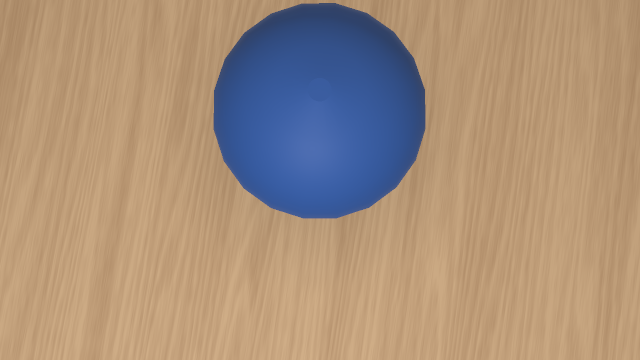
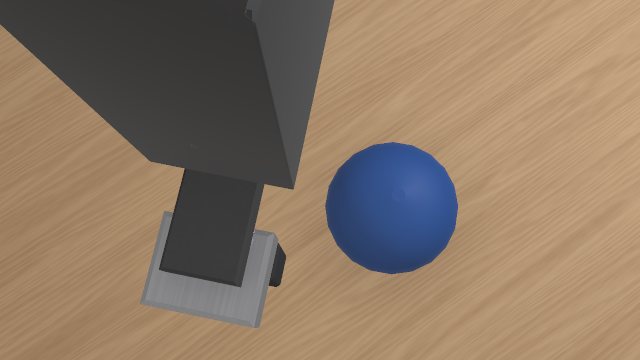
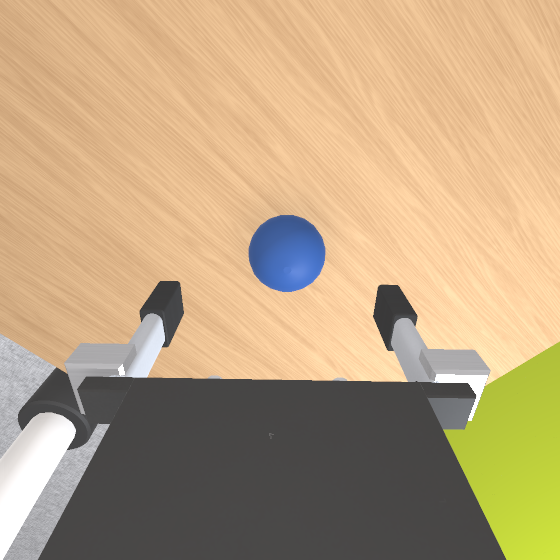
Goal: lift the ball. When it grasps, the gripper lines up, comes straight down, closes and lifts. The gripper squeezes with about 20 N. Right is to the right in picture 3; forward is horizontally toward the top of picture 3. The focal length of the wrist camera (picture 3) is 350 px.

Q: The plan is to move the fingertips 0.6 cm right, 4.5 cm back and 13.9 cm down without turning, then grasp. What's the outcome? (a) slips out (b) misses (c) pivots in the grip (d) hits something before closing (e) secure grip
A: a

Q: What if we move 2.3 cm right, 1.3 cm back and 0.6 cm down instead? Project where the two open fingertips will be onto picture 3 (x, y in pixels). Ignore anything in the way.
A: [238, 316] and [417, 319]

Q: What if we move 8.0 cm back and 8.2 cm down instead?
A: [223, 335] and [336, 337]

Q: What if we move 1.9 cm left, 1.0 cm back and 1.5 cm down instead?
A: [154, 301] and [327, 304]

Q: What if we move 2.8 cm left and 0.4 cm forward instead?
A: [116, 289] and [311, 292]
